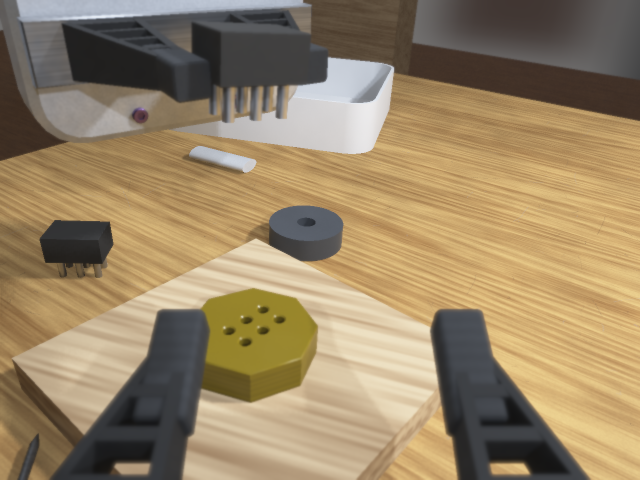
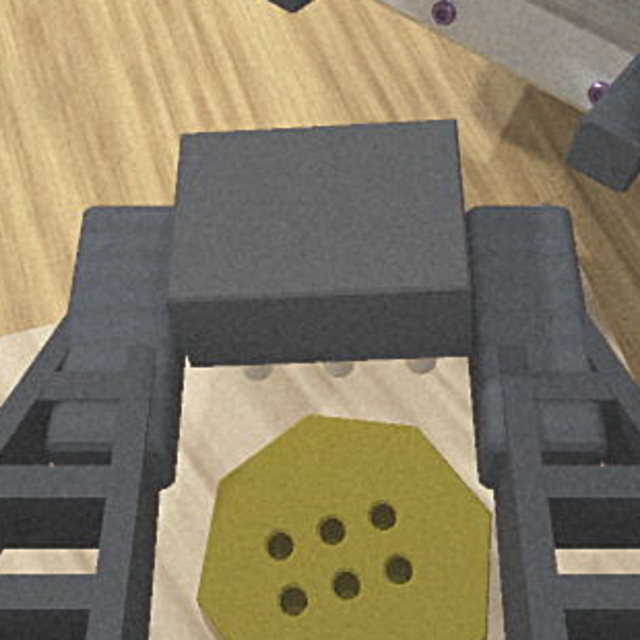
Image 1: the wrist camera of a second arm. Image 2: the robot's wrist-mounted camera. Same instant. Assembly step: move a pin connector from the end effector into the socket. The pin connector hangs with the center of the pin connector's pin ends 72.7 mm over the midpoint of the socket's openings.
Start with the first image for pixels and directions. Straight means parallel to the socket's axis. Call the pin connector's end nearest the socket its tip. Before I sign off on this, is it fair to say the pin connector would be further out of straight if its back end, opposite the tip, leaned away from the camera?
Yes
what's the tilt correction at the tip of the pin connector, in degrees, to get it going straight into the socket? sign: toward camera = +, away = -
-3°
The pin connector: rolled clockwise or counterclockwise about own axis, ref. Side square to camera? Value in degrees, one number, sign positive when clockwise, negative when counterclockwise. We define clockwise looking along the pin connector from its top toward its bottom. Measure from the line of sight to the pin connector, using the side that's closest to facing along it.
-29
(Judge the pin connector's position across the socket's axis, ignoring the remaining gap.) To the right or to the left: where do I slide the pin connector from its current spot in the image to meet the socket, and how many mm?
To the right, 0.9 mm
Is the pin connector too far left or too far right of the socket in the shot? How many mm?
Left, 0.9 mm
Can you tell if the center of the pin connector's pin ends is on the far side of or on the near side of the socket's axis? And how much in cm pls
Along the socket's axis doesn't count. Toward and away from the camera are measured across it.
Near side, 0.01 cm
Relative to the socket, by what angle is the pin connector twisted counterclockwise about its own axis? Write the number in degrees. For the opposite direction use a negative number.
-15
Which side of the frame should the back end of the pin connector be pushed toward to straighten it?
Left
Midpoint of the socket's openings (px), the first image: (254, 324)
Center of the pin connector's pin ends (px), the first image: (248, 115)
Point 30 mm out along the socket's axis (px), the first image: (253, 249)
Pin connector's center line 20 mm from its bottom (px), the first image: (251, 37)
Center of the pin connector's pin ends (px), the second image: (338, 325)
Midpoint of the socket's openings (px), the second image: (339, 557)
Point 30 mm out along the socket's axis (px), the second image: (336, 481)
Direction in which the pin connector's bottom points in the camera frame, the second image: [0.09, 0.64, 0.77]
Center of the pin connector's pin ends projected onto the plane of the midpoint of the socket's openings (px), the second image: (345, 559)
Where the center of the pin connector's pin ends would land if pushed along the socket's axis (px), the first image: (251, 324)
